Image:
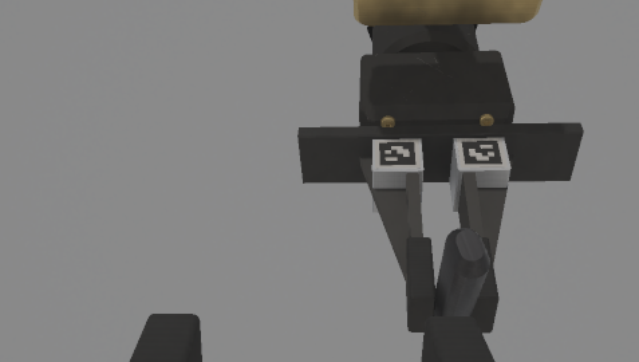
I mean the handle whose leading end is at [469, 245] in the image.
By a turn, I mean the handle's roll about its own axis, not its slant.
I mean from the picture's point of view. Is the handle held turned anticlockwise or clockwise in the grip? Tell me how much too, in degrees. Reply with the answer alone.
16° anticlockwise
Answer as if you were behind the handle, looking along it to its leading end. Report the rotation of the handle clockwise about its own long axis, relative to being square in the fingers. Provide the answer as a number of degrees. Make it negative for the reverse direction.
16
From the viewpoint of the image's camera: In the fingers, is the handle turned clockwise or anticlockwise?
Anticlockwise
